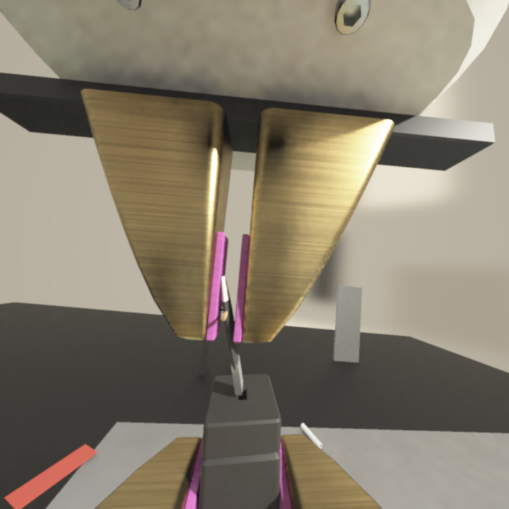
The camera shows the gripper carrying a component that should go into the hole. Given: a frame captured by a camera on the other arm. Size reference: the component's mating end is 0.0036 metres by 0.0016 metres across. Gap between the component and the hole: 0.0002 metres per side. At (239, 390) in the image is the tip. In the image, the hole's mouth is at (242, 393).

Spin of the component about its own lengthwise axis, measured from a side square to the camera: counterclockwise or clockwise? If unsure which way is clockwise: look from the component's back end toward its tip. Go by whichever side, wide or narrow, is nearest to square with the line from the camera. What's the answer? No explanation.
Clockwise
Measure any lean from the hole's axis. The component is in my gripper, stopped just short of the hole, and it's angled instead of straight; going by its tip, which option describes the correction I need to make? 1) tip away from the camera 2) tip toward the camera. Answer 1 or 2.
2
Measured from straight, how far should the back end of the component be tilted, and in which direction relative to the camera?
9°, away from the camera
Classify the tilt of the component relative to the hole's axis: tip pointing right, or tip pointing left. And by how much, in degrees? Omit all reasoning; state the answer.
Right, 10°
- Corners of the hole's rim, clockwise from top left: (238, 388), (246, 388), (247, 399), (238, 399)
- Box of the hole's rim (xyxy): [238, 388, 247, 399]
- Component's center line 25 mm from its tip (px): (224, 286)
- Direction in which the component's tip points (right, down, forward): [0.13, 0.99, 0.07]
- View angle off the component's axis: 51°
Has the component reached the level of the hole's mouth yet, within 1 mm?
Yes
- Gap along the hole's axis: 0.7 mm
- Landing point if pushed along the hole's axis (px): (239, 393)
